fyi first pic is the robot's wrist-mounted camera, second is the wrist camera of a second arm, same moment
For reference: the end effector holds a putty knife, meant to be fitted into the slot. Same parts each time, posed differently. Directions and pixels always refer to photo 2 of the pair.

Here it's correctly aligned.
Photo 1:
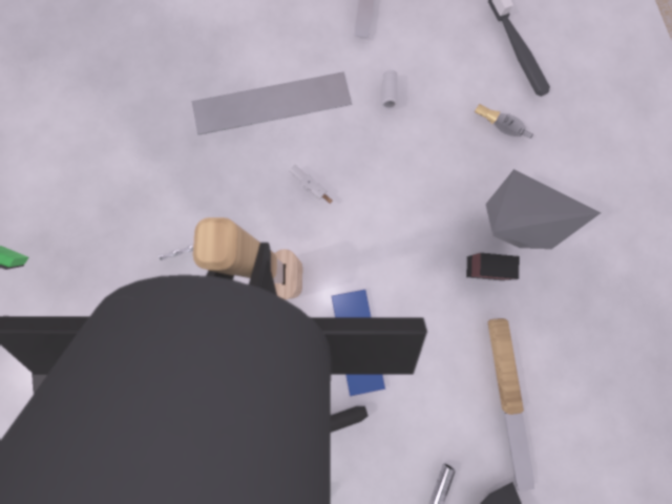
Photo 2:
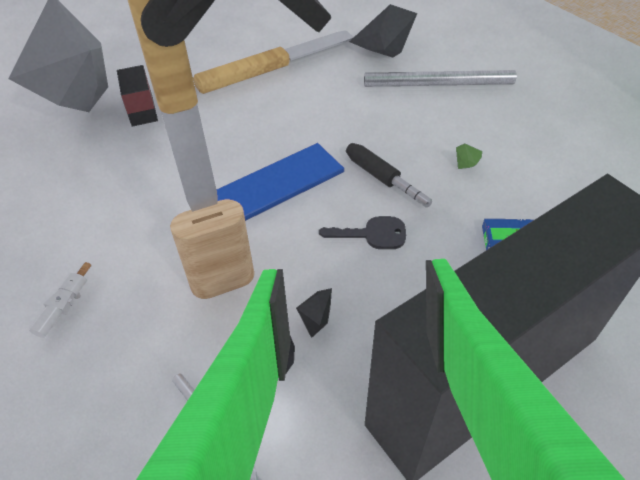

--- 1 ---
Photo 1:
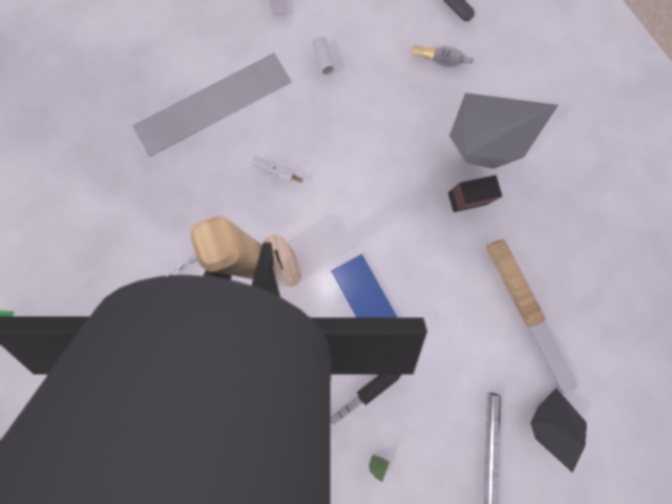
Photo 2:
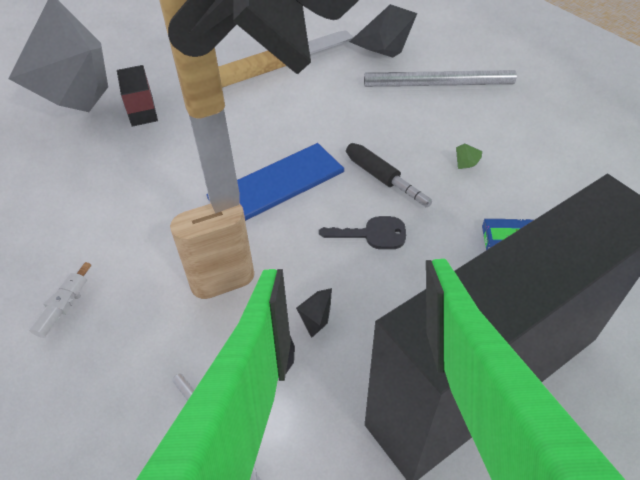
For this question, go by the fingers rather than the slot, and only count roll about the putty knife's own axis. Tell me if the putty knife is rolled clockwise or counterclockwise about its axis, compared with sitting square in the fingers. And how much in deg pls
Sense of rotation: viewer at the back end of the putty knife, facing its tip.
21° counterclockwise
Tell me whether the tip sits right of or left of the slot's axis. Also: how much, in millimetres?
10.5 mm right
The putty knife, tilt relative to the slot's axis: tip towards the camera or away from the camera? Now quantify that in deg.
0°
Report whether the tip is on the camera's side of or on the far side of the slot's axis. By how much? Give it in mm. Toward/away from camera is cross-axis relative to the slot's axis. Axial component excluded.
1.4 mm to the far side

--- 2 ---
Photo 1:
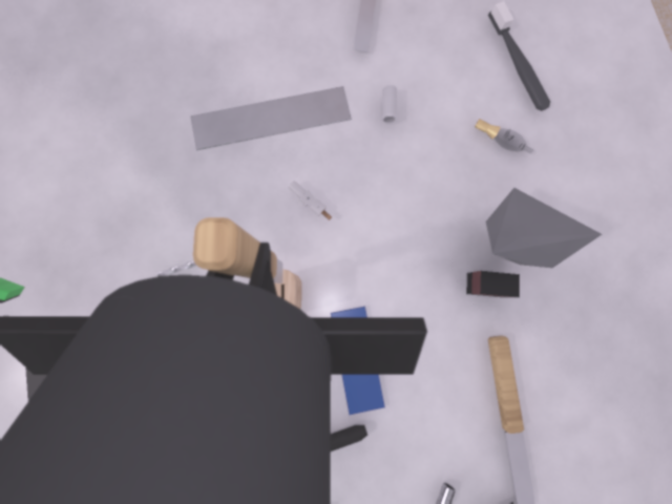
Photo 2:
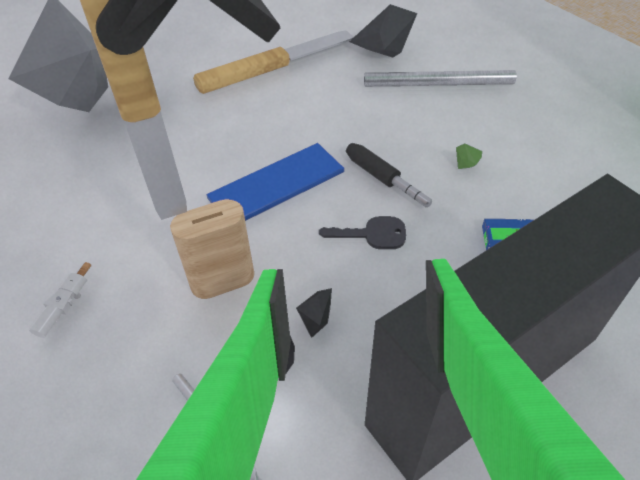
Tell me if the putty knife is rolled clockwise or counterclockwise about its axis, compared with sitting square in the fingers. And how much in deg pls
0°
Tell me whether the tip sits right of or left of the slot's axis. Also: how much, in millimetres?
14.9 mm left
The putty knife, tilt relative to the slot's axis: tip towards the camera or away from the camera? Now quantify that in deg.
0°
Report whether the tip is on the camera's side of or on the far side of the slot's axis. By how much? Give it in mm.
0.4 mm to the camera's side
